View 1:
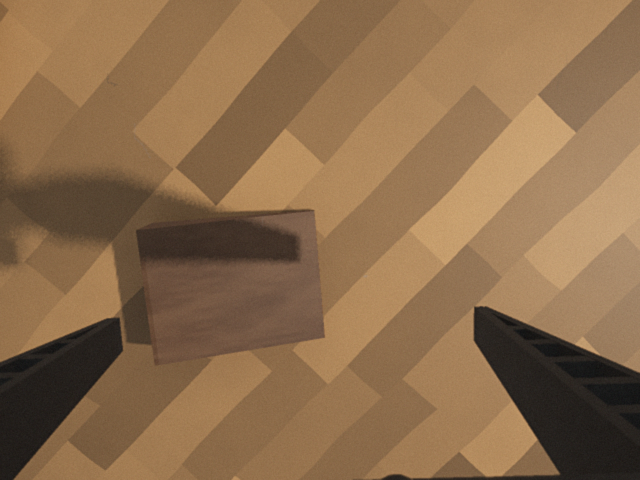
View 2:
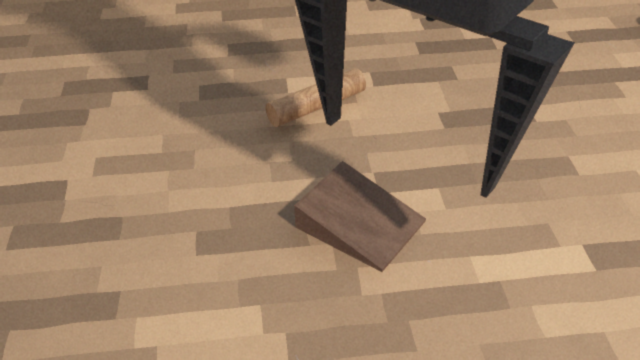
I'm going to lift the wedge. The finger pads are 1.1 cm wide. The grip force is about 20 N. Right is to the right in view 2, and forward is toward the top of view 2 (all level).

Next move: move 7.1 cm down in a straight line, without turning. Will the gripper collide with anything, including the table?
Yes.
